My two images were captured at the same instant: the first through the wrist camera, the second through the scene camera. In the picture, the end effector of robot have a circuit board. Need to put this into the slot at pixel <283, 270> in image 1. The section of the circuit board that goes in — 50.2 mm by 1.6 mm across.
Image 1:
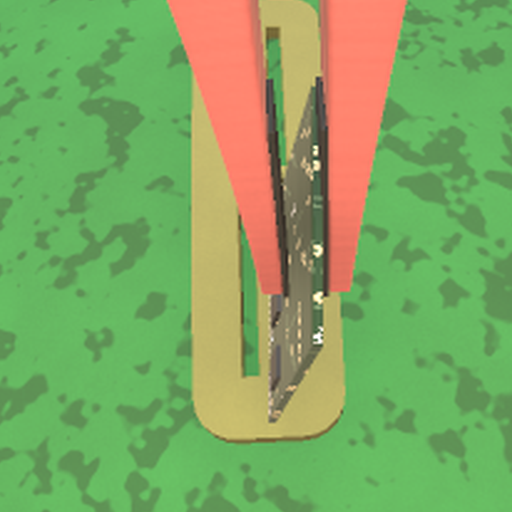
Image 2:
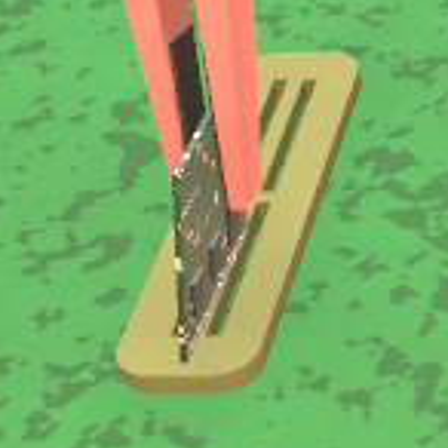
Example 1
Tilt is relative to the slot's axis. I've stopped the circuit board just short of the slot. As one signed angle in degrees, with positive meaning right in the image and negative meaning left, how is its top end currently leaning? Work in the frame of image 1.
11°

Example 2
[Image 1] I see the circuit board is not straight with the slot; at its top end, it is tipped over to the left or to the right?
It is tipped to the right.

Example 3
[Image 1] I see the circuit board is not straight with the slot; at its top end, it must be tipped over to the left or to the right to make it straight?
It must be tipped to the left.

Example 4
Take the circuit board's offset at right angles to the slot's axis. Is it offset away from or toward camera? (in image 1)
Toward

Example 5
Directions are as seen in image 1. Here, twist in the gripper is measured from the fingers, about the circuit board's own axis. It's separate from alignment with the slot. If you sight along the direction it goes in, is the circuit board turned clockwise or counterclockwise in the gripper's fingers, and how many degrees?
Clockwise, 3 degrees

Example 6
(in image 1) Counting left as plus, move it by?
-4 mm

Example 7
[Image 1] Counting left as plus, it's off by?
4 mm

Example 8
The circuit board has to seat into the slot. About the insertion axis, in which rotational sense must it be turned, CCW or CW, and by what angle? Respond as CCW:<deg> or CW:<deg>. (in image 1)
CCW:3

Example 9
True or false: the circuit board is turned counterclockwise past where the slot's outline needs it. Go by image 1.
False
